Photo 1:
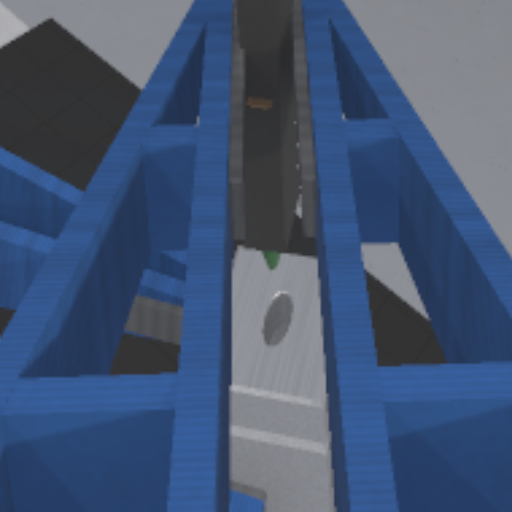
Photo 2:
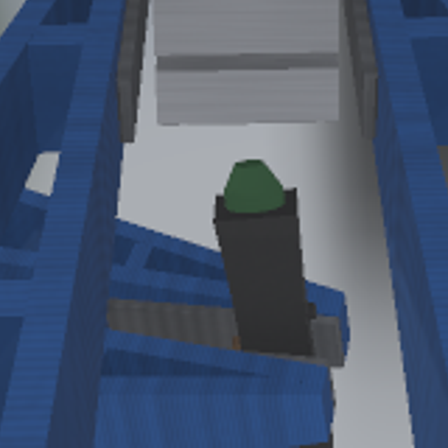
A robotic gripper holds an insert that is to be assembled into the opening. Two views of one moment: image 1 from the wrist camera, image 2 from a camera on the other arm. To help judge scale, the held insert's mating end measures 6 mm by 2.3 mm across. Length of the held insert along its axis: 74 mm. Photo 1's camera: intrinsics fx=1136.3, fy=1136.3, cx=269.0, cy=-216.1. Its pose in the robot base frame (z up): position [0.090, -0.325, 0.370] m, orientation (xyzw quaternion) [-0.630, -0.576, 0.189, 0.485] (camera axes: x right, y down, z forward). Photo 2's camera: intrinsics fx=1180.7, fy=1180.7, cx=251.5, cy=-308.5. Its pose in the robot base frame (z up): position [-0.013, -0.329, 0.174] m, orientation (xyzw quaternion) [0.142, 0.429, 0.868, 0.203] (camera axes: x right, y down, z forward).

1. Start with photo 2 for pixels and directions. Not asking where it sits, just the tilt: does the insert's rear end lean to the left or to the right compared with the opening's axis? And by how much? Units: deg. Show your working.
Tip at (249, 163)
20 mm back along its center line: (275, 329)
If it were straight, that would be at (251, 332)
The difference has a component of 23.3 px to the right
At about 9.67 px/mm, that's 23.3 / 9.67 = 2.4 mm
Its rear end leans asin(2.4 / 20) = 7° that way, so its tip points to the left
=> right, 7°
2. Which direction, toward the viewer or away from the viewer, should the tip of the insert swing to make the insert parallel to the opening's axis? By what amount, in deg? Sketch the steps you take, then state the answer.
Tip at (249, 163)
20 mm back along its center line: (275, 329)
If it were straight, that would be at (251, 332)
The difference has a component of 1.1 px away from the viewer
At about 7.46 px/mm, that's 1.1 / 7.46 = 0.1 mm
Its rear end leans asin(0.1 / 20) = 0° that way
=> 0°
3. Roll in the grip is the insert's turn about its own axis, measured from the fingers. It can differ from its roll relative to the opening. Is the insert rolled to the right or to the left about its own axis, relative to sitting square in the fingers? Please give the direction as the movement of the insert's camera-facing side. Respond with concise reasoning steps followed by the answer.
Across its tip, its midline runs from (234, 164) to (263, 162)
Square in the fingers, that would run from (234, 162) to (263, 164)
So it's rolled about 12° to the right
=> right
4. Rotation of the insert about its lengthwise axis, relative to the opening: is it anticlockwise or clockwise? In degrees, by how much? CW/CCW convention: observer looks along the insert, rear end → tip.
anticlockwise, 3°
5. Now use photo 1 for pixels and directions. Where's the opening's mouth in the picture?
(277, 318)
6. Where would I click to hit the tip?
(274, 258)
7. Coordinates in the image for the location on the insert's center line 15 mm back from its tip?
(270, 133)
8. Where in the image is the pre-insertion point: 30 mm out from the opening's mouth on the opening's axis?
(258, 94)
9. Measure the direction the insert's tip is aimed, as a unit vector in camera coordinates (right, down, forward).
[0.02, 0.94, 0.35]
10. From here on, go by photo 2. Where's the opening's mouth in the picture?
(247, 86)
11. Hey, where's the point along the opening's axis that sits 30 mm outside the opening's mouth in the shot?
(251, 343)
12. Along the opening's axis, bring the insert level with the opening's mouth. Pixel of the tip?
(247, 85)
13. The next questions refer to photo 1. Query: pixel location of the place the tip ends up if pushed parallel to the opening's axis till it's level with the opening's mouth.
(279, 318)
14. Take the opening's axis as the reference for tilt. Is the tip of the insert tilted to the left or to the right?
The tip is tilted to the left.
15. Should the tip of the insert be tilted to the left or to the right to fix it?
The tip should be tilted to the right.
